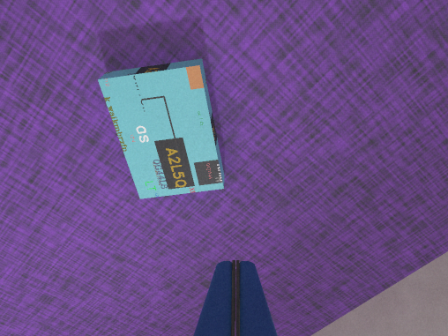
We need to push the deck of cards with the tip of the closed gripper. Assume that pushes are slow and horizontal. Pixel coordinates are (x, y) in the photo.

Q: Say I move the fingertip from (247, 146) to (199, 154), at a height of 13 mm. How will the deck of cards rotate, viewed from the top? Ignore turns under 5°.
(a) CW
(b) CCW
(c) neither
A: a
